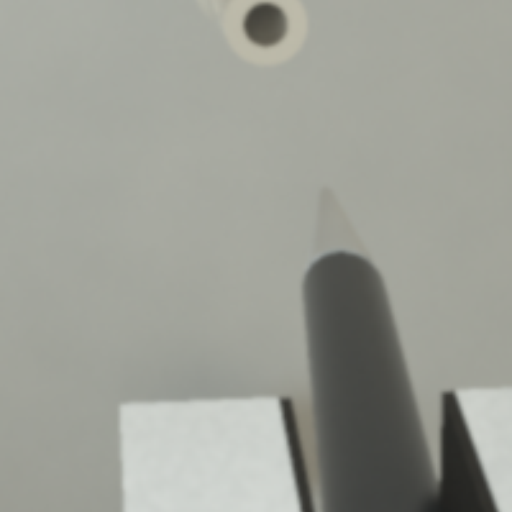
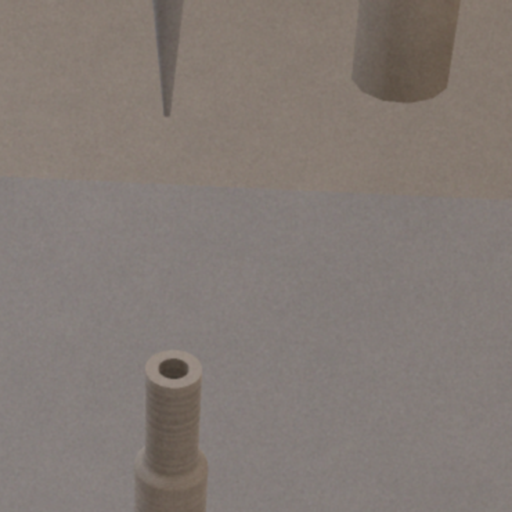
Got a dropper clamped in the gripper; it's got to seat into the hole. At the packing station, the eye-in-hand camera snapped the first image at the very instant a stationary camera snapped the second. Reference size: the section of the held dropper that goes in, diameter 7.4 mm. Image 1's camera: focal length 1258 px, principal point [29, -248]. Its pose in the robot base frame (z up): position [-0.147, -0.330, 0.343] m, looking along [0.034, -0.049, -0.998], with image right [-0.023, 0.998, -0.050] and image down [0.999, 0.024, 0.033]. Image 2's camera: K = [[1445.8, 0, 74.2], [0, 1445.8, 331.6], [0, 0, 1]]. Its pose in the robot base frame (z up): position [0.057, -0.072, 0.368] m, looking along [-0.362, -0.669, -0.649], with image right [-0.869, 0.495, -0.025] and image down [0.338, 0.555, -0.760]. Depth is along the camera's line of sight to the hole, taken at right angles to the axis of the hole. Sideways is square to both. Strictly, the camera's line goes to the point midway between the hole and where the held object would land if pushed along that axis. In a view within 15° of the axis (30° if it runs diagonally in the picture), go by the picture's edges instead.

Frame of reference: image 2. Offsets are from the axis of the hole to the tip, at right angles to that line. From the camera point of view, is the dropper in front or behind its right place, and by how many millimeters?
Behind, 1.7 mm

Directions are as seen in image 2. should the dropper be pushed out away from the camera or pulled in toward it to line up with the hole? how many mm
pulled in toward the camera, 1.7 mm

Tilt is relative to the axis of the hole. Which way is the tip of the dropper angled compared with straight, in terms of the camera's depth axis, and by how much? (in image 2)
Toward the camera, 8.6°

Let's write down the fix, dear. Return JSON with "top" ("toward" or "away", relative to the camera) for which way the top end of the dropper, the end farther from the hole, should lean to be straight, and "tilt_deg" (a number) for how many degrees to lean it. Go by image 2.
{"top": "toward", "tilt_deg": 8.6}
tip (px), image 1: [326, 193]
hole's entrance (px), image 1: [265, 24]
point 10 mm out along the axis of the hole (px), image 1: [274, 39]
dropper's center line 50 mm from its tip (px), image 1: [361, 388]
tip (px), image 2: [167, 115]
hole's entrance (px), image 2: [173, 368]
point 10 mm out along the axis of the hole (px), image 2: [174, 338]
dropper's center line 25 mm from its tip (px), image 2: [168, 5]
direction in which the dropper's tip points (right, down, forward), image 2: [0.03, 0.85, 0.53]
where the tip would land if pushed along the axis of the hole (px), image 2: [162, 363]
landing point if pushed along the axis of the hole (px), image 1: [248, 32]

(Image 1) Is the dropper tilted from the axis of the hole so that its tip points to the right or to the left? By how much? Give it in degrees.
right, 4.5°

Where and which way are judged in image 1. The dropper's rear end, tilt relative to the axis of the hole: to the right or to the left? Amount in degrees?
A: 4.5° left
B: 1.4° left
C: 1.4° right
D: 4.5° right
A
